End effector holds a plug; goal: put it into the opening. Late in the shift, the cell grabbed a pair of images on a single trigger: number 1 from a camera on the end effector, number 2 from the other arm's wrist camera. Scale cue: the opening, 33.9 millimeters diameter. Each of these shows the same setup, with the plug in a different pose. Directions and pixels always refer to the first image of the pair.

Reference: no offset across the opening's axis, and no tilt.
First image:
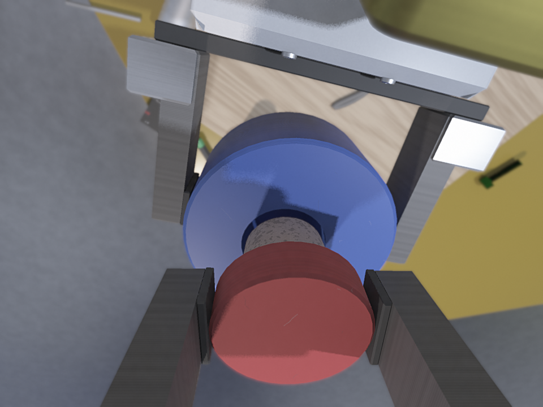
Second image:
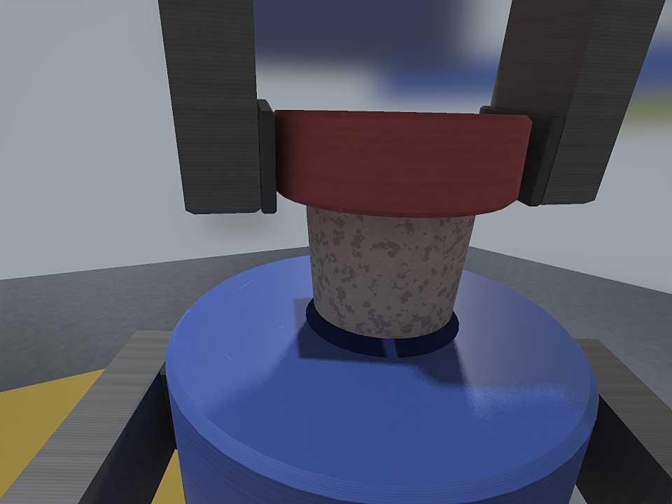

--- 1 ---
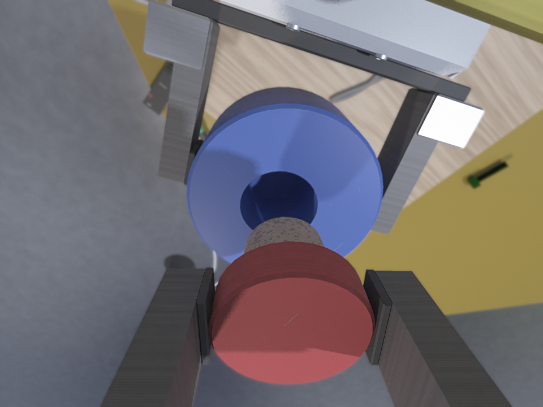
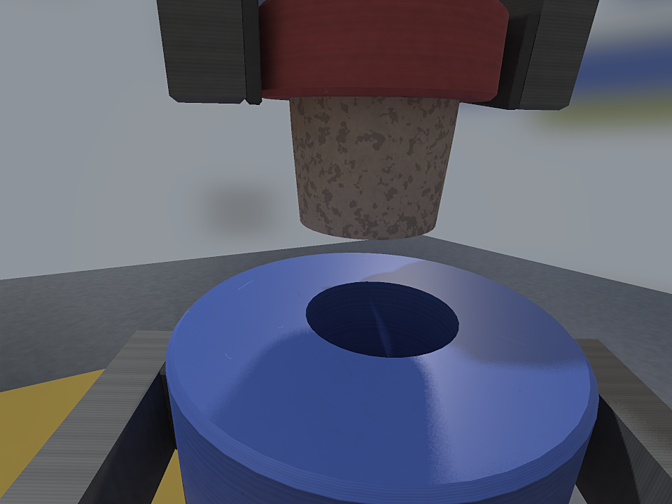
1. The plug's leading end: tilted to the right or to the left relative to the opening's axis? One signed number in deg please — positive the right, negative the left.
0
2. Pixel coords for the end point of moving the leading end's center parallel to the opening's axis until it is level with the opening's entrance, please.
[281, 222]
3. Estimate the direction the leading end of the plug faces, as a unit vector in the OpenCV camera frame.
[-0.01, -0.49, 0.87]
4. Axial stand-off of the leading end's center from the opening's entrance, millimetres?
20 mm

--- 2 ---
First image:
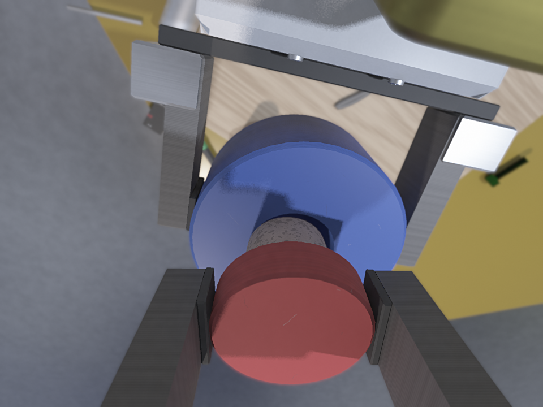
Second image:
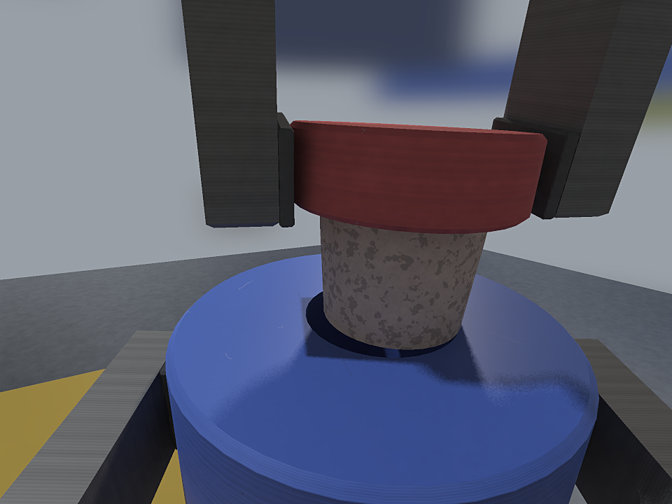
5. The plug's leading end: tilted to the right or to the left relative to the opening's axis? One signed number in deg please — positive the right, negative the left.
1
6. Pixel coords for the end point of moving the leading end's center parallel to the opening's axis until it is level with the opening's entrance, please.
[285, 249]
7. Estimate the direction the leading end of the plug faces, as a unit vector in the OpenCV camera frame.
[0.01, -0.49, 0.87]
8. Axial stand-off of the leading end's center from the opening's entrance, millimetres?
1 mm

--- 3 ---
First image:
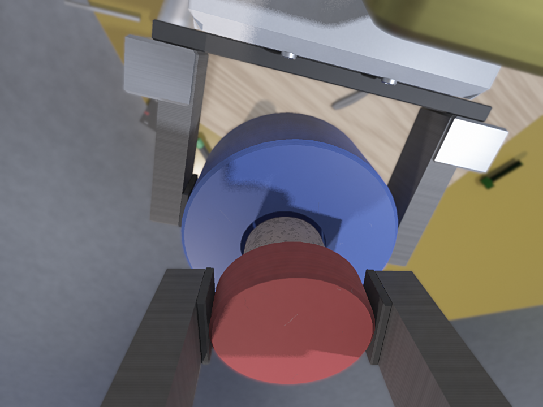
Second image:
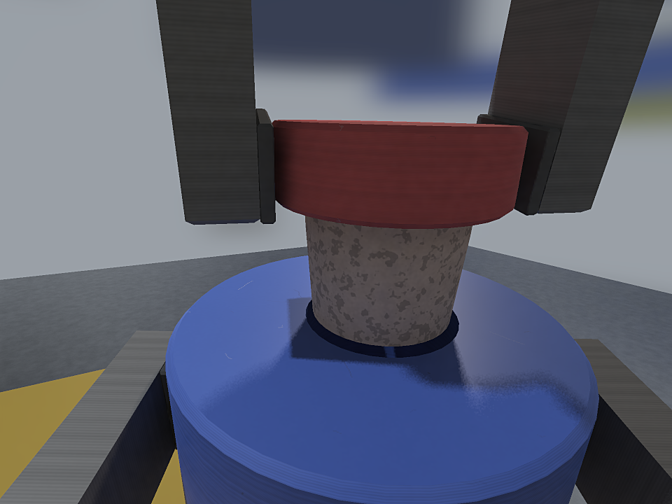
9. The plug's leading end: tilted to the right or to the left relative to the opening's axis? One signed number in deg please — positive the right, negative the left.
0
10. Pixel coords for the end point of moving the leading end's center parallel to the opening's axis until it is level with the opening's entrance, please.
[283, 247]
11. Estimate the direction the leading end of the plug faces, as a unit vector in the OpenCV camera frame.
[-0.01, -0.49, 0.87]
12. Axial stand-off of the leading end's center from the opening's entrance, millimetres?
1 mm
